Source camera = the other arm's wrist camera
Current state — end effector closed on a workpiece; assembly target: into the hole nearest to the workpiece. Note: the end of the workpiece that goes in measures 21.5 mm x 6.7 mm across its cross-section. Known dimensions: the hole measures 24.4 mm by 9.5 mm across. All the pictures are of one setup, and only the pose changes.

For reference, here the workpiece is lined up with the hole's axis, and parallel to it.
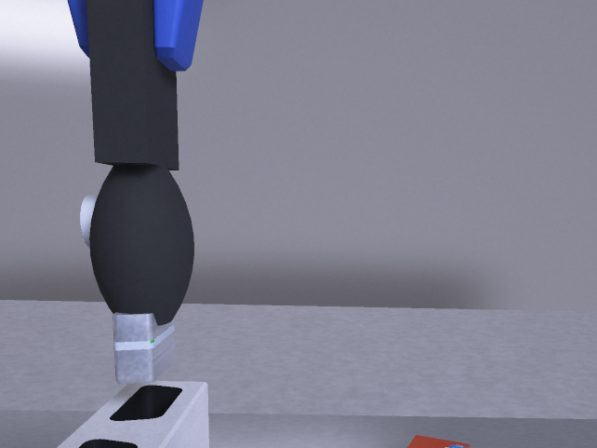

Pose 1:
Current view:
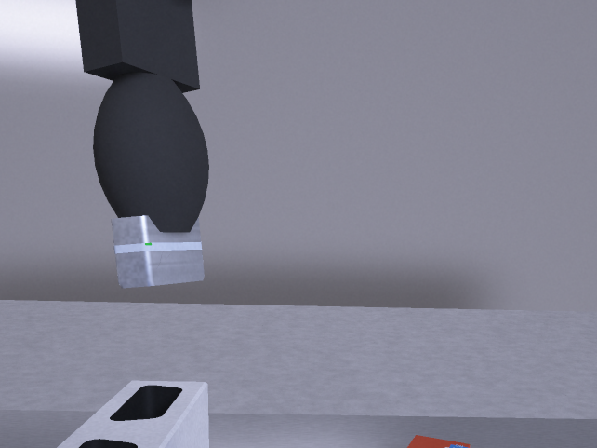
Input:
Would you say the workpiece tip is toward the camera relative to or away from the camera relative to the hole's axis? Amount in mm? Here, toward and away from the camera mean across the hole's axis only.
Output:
away, 3.9 mm
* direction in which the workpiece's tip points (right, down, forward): [0.08, 0.99, 0.12]

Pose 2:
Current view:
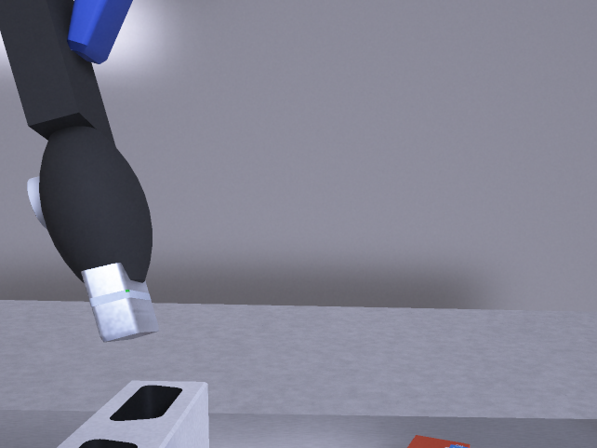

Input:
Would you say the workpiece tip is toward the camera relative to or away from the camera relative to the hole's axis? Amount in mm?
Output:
toward, 1.8 mm
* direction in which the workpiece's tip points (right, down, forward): [0.27, 0.96, 0.03]

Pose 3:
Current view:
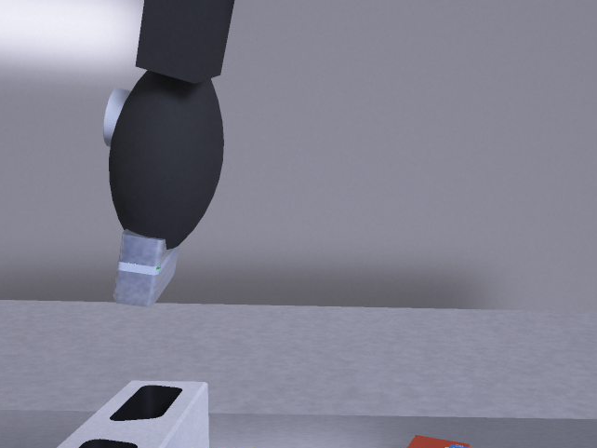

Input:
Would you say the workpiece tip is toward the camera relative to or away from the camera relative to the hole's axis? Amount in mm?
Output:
toward, 2.4 mm
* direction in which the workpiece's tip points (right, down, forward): [-0.26, 0.87, 0.41]

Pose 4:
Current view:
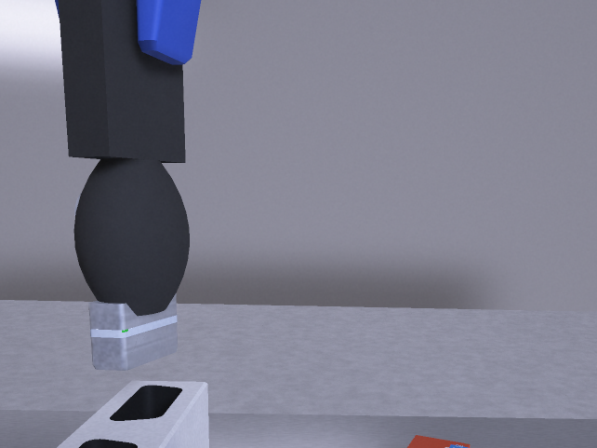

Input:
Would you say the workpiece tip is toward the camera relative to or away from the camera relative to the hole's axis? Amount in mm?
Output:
away, 4.8 mm
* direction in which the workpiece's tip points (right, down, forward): [-0.02, 0.98, 0.21]

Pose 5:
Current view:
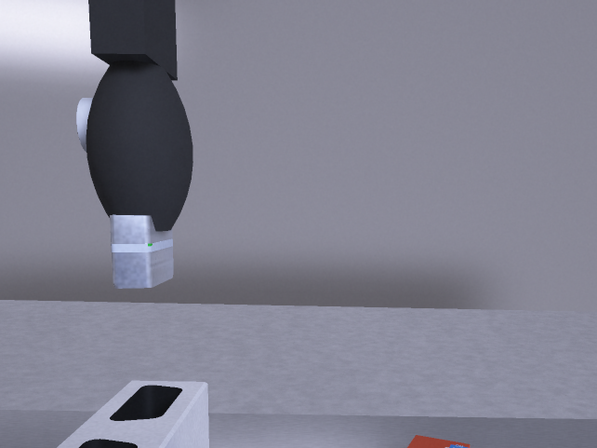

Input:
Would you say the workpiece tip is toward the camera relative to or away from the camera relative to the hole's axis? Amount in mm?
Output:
away, 1.2 mm
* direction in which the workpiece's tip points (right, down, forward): [-0.01, 0.98, 0.20]
